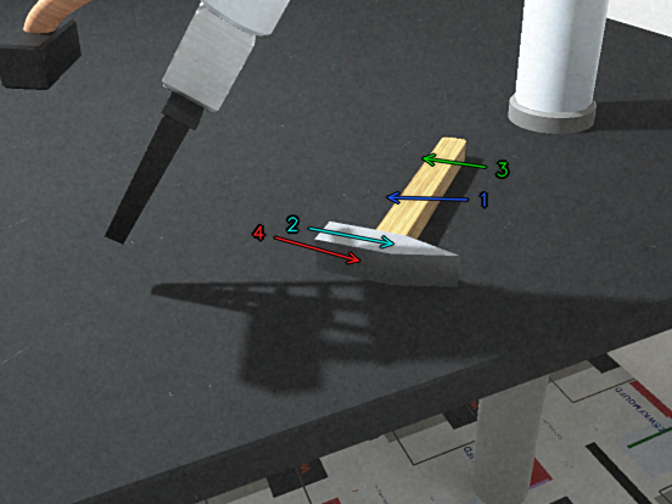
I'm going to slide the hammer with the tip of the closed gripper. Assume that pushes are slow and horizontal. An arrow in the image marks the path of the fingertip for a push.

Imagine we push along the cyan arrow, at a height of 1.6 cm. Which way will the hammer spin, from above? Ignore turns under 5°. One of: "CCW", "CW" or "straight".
straight
